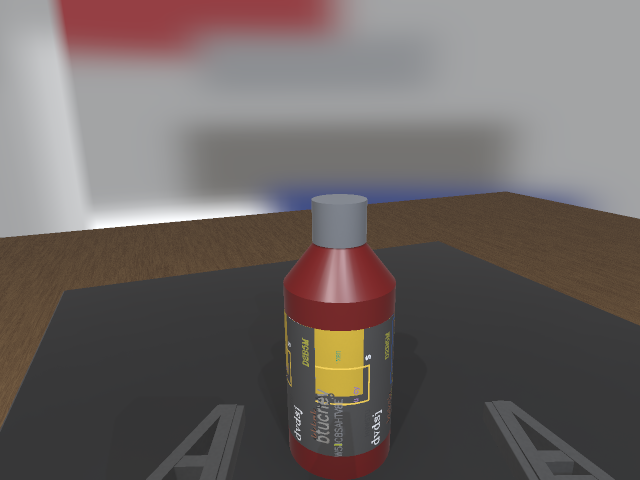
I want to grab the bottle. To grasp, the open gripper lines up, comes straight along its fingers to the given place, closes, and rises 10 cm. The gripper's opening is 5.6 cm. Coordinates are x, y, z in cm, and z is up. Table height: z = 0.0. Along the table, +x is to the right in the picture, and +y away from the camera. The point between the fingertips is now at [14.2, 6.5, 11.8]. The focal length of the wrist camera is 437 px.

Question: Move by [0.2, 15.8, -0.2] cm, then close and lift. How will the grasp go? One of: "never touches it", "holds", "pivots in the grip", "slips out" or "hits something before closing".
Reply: holds
